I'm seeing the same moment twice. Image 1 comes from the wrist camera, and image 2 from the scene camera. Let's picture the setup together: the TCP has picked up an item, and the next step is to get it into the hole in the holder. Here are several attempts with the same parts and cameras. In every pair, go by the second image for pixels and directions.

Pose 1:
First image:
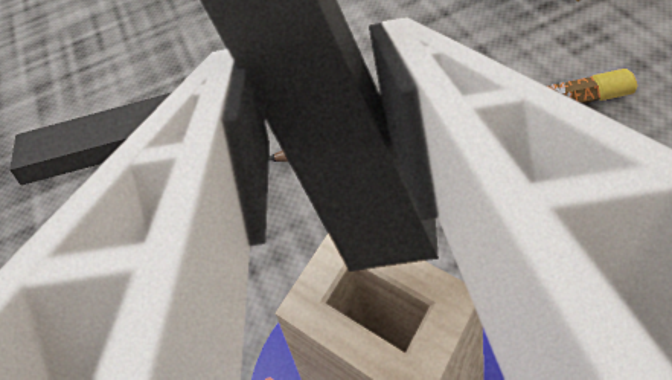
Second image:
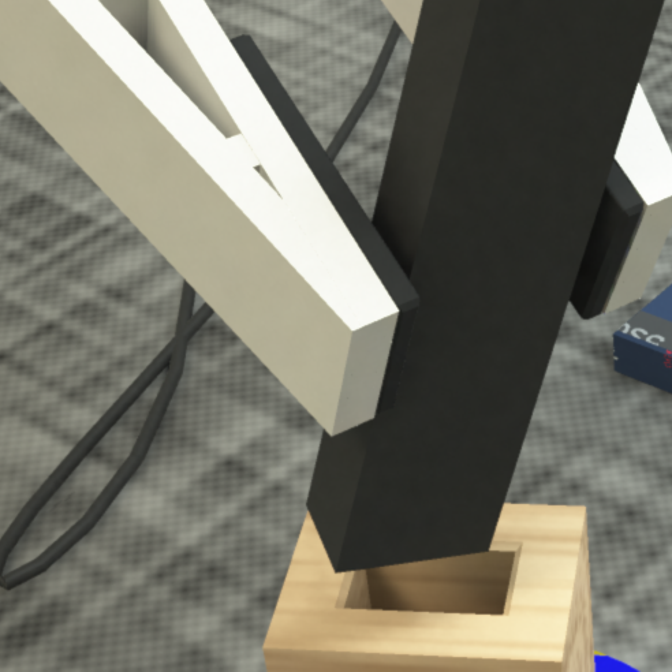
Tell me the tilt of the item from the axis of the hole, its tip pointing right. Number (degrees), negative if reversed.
-16
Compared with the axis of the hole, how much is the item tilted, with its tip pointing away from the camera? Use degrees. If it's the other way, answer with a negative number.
6
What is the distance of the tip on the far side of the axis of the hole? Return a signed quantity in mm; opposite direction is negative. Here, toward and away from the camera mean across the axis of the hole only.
-5.7
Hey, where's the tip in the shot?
(396, 530)

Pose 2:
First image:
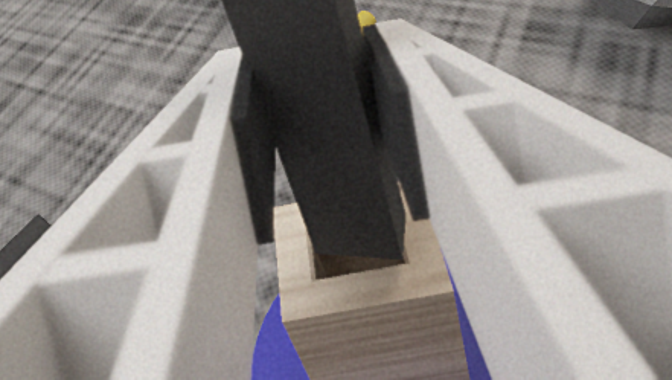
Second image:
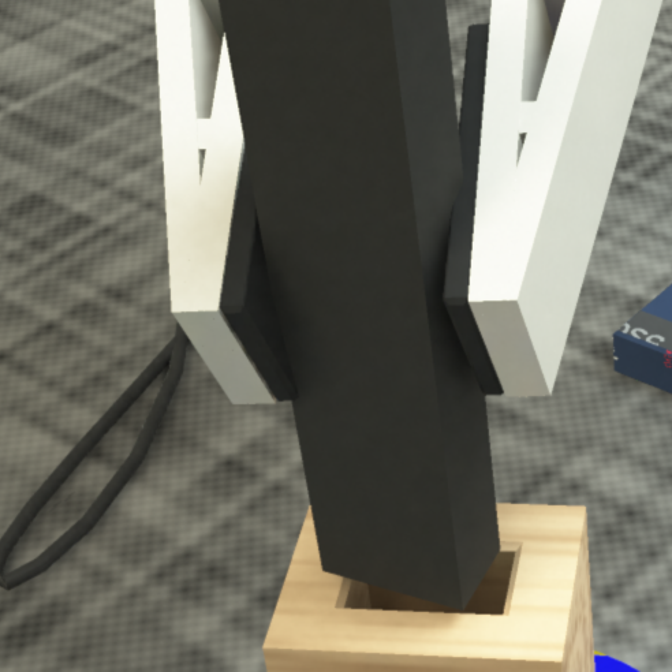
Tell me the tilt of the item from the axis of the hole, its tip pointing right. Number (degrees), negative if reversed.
1
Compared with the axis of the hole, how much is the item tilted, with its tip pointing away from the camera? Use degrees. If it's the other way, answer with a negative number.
3
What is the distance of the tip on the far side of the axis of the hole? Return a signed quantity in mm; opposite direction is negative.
-0.1
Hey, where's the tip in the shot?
(412, 562)

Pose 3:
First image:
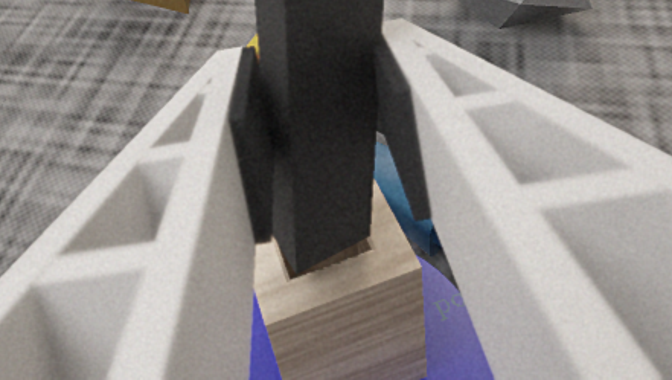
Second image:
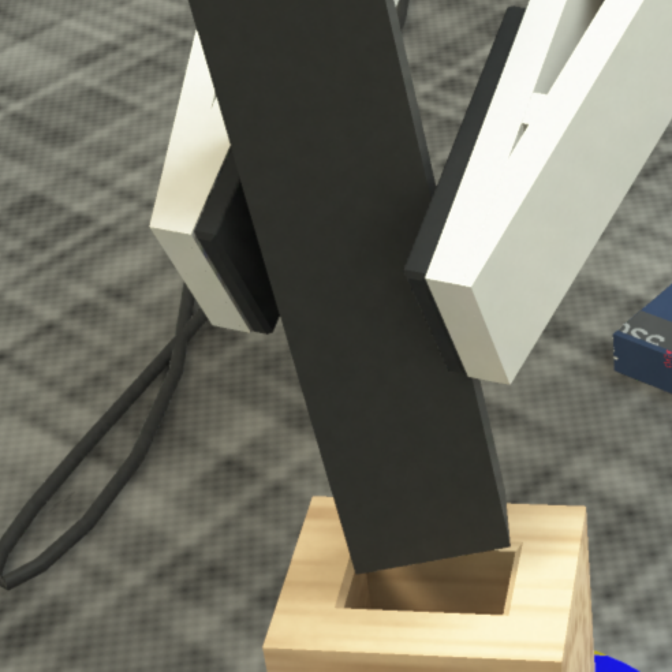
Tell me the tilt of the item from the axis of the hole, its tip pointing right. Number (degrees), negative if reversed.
6
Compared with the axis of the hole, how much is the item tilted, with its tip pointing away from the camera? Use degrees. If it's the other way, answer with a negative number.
-2
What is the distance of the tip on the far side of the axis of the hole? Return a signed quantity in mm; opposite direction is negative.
1.6
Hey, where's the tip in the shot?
(432, 534)

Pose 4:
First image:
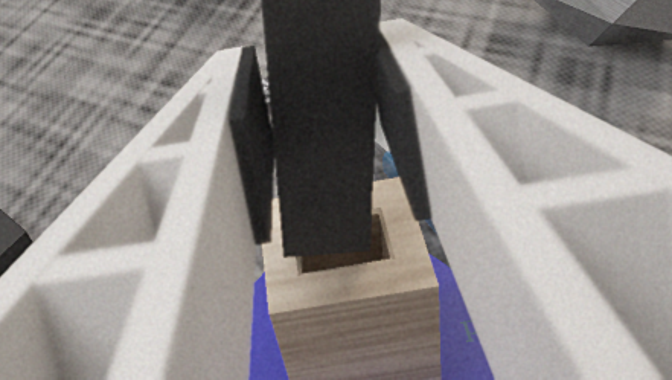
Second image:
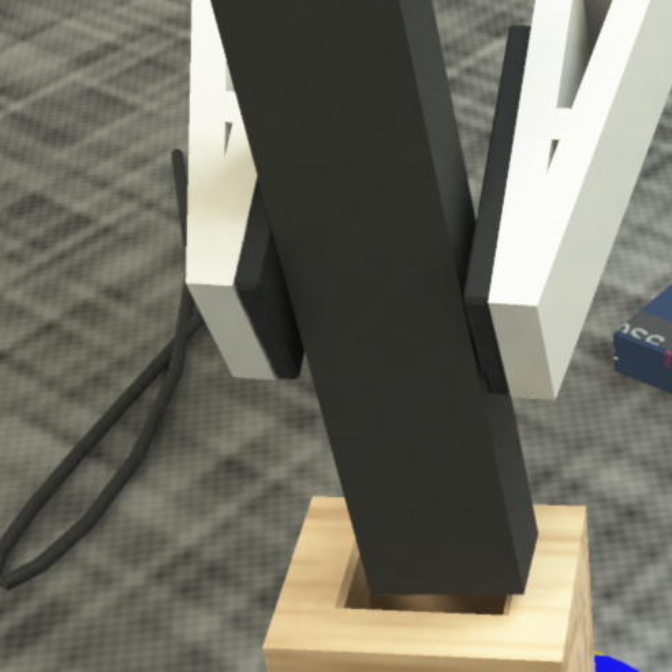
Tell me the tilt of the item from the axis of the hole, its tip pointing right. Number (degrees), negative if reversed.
5
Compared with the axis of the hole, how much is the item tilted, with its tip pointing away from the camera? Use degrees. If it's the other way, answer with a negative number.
-1
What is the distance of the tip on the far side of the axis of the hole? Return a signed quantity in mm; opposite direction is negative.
-1.5
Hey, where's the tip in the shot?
(456, 566)

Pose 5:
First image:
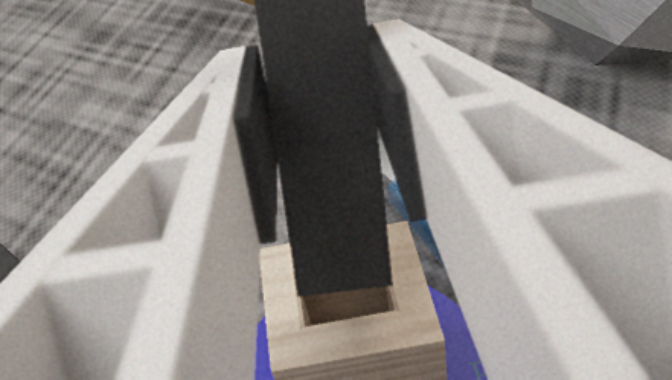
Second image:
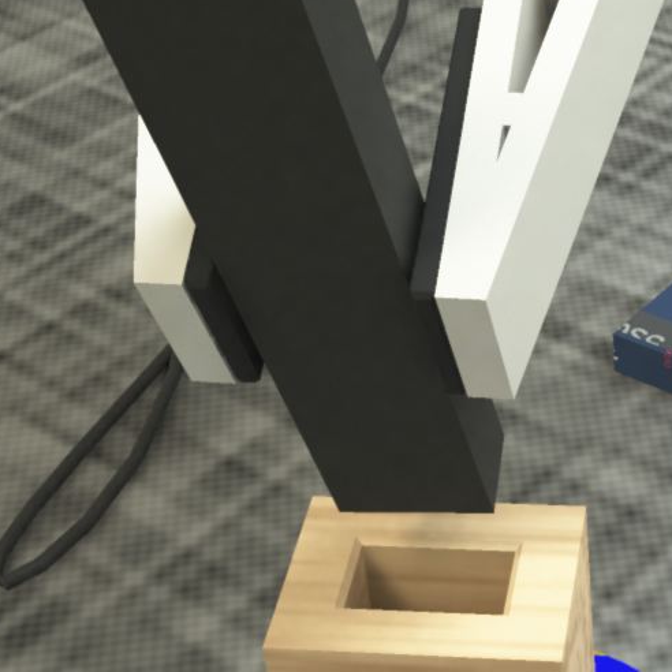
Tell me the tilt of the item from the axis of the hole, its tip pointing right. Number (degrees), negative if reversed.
9
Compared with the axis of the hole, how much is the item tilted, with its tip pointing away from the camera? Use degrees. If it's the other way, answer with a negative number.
18
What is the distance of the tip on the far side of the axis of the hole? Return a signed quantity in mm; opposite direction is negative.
2.9
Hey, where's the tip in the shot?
(423, 475)

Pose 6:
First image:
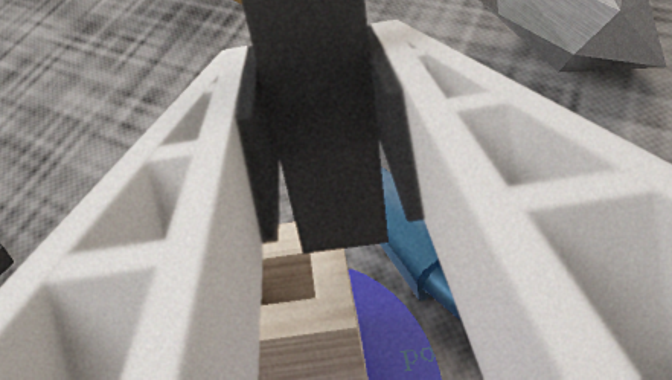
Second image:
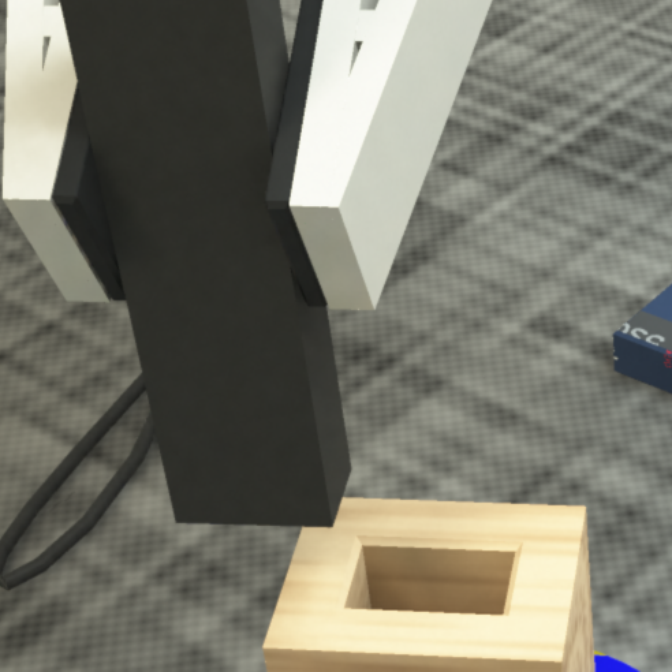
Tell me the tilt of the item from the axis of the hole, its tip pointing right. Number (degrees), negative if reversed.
0
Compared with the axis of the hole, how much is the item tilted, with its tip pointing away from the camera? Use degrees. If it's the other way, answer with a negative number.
-1
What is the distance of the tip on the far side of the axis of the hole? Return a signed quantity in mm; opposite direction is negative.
3.0
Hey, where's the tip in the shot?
(265, 498)
